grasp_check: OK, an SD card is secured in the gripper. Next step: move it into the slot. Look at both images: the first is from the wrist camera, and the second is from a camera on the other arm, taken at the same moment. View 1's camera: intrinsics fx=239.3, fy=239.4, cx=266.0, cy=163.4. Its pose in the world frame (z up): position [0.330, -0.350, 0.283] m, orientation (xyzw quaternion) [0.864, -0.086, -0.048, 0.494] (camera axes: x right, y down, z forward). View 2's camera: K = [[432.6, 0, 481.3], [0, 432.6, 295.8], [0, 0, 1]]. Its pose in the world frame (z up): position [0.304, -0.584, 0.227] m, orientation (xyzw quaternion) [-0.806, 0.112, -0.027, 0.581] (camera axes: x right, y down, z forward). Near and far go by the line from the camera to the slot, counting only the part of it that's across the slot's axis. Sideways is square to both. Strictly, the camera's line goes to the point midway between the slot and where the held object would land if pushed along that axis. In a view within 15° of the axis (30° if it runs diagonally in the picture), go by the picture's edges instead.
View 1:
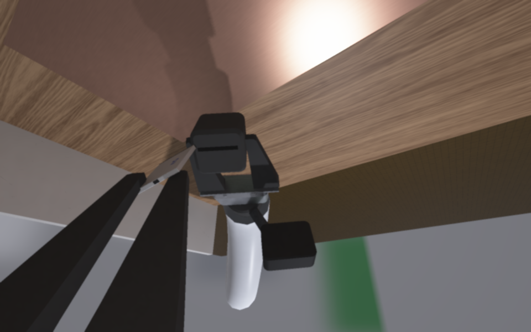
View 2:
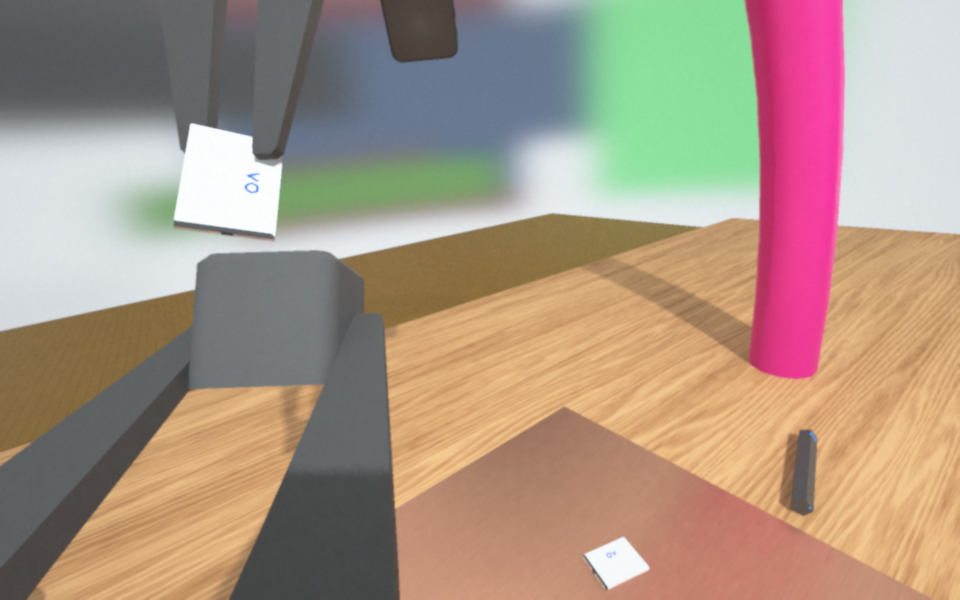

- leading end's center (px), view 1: (178, 155)
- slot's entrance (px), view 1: (217, 148)
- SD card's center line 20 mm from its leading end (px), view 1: (165, 170)
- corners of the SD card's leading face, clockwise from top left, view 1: (159, 163), (194, 144), (196, 147), (162, 166)
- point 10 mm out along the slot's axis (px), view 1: (215, 156)
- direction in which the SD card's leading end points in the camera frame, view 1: [-0.03, -0.40, 0.92]
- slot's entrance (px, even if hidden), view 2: (296, 268)
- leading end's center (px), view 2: (226, 234)
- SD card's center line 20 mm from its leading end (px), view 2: (234, 171)
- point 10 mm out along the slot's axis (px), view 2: (297, 232)
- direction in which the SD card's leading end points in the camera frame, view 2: [0.05, 0.95, -0.29]
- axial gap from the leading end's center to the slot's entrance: 10.9 mm
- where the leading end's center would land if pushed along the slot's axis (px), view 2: (223, 272)
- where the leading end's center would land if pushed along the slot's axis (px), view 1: (182, 146)
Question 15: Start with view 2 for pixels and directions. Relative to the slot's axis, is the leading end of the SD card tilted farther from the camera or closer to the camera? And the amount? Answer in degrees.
8° closer
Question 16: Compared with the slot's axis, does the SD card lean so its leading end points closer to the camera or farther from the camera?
closer
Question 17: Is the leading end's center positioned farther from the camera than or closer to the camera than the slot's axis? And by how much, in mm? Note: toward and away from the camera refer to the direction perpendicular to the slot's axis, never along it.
11.8 mm farther
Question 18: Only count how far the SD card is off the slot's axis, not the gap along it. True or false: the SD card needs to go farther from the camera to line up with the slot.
False
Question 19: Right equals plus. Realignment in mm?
17.2 mm
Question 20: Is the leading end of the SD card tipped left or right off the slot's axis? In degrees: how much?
3° left
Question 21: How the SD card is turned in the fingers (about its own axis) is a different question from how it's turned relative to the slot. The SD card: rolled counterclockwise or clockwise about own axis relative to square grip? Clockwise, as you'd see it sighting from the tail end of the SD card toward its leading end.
counterclockwise
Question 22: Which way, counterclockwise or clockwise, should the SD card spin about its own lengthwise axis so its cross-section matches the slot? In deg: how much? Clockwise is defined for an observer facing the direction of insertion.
27° clockwise
